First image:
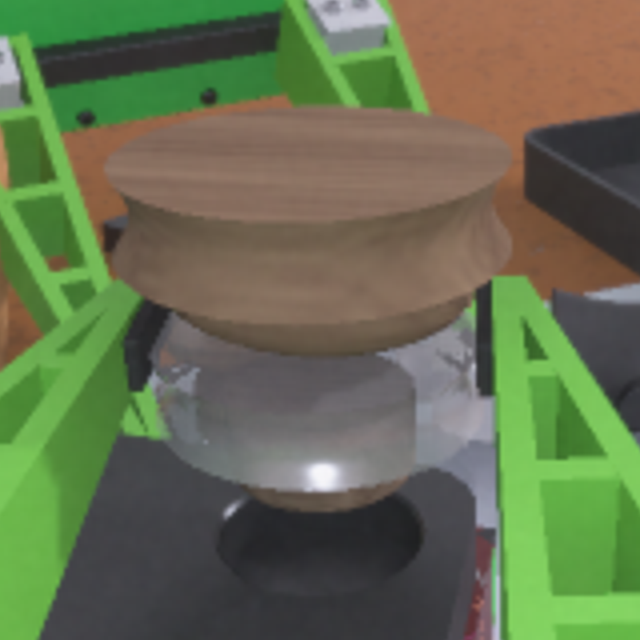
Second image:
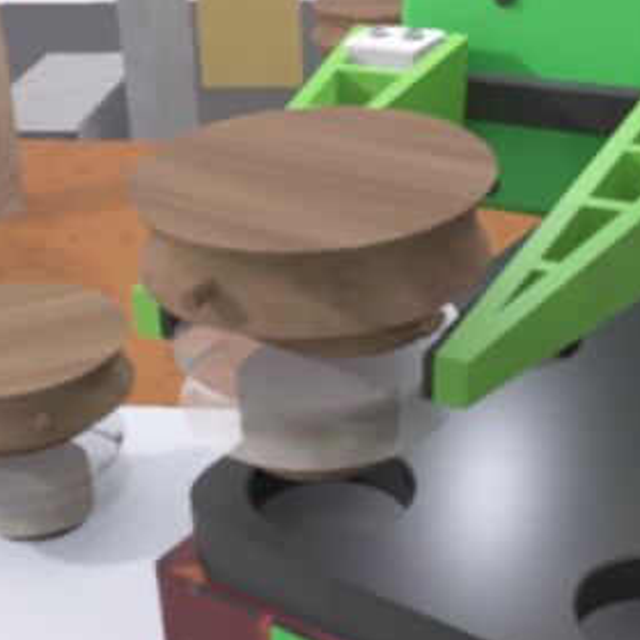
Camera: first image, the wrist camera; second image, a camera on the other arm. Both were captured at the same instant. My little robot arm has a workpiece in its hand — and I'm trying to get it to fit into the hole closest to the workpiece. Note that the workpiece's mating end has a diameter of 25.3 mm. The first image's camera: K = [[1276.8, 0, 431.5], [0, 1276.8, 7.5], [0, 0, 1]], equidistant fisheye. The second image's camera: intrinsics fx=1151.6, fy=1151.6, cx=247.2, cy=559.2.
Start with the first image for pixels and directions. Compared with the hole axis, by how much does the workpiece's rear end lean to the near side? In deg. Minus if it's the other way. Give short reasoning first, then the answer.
If it were straight, the workpiece would be seen about 58° from end-on
It's seen about 60° from end-on
Its rear end leans 60 - 58 = 2° to the far side, so its lower end points to the near side
Answer: -2
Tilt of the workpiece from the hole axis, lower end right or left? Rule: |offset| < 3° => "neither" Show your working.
Lower end at (322, 465)
30 mm back along its center line: (312, 260)
If it were straight, that would be at (310, 264)
The difference has a component of 2.0 px right
At about 7.92 px/mm, that's 2.0 / 7.92 = 0.3 mm
Its rear end leans asin(0.3 / 30) = 1° that way, so its lower end points left
Answer: neither
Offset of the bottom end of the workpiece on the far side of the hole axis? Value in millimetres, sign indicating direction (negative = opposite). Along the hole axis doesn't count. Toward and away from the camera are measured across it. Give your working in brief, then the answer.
The first image: lower end at (322, 465), hole at (319, 531)
The second image: lower end at (320, 437), hole at (330, 483)
Let g be the gap along the axis, d the offset away from the first image's camera, and s the offset to the right in the first image
s ≈ 1.0 mm
In the first image it looks 9.1 mm out along the axis: 0.81 g + 0.58 d = 9.1
In the second image it looks 7.5 mm out along the axis: 0.83 g - 0.53 d + 0.19 s = 7.5
Solving: g = 10.0 mm, d = 1.8 mm
Answer: 1.8
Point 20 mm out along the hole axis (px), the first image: (311, 408)
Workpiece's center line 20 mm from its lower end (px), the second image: (315, 326)
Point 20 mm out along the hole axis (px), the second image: (329, 377)
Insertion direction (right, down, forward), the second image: [0.05, 0.79, 0.61]
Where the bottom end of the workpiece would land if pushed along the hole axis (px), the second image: (320, 488)
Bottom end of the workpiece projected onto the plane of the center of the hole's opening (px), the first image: (326, 524)
